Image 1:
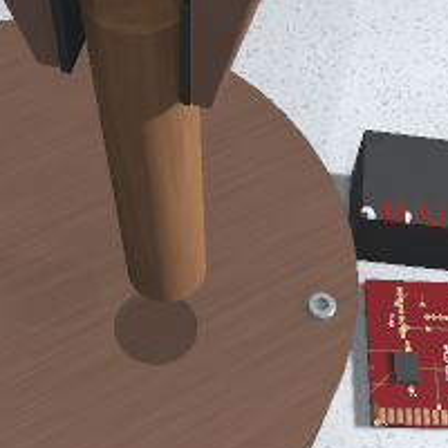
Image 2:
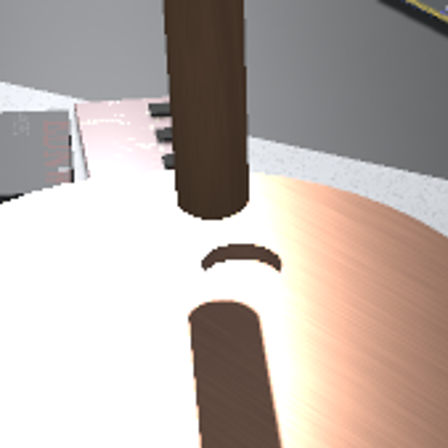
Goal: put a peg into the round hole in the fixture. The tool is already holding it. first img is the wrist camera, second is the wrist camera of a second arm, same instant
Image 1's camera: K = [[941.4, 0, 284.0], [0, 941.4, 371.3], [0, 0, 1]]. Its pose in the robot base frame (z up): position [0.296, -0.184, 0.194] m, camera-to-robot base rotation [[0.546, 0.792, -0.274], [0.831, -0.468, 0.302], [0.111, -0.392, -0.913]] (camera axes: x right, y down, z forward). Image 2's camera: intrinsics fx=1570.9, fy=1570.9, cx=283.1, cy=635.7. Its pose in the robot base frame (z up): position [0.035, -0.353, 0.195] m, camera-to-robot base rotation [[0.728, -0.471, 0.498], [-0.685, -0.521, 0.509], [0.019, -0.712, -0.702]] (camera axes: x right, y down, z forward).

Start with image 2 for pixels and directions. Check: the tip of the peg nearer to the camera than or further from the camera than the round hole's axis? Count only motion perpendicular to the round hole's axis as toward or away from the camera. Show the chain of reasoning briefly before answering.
Image 2: leading end at (213, 202), round hole at (241, 264)
Image 1: leading end at (167, 270), round hole at (155, 327)
Let g be the gap along the axis, d the offset away from image 2's camera, and s the offset to the right in image 2
s ≈ -5.7 mm
In image 2 it looks 12.0 mm out along the axis: 0.85 g + 0.52 d + 0.01 s = 12.0
In image 1 it looks 2.4 mm across the axis (right is positive): 0.97 d - 0.22 s = 2.4
Solving: g = 13.5 mm, d = 1.2 mm
Final answer: Further
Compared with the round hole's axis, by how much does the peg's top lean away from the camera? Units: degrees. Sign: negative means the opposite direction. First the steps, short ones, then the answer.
If it were straight, the peg would be seen about 61° from end-on
It's seen about 57° from end-on
Its top leans 61 - 57 = 4° nearer to the camera, so its leading end points further from the camera
Final answer: -4
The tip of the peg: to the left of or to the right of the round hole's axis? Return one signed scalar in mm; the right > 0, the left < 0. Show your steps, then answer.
Leading end at (213, 202), round hole at (241, 264)
Gap along the axis ≈ 13.3 mm
Pushed straight in, it lands at (213, 261)
Its miss has a component of 28.0 px to the left
Scale that way ≈ 4.9 px/mm
Offset = 28.0 / 4.9 = 5.7 mm
Final answer: -5.7
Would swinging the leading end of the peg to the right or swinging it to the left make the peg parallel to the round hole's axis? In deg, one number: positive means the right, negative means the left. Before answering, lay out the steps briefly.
Leading end at (213, 202)
30 mm back along its center line: (206, 59)
If it were straight, that would be at (211, 55)
The difference has a component of 4.7 px to the left
At about 5.42 px/mm, that's 4.7 / 5.42 = 0.9 mm
Its top leans asin(0.9 / 30) = 2° that way, so its leading end points to the right
Final answer: -2
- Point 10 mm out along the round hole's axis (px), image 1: (155, 303)
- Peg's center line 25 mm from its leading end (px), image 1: (158, 190)
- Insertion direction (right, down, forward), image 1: [-0.11, 0.39, 0.91]
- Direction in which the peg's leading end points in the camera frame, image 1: [-0.06, 0.43, 0.90]
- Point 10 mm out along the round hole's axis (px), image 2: (241, 220)
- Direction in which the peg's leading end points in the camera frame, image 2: [0.01, 0.67, 0.74]
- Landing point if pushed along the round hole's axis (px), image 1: (167, 302)
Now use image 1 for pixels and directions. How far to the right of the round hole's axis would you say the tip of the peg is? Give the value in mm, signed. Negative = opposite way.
2.3
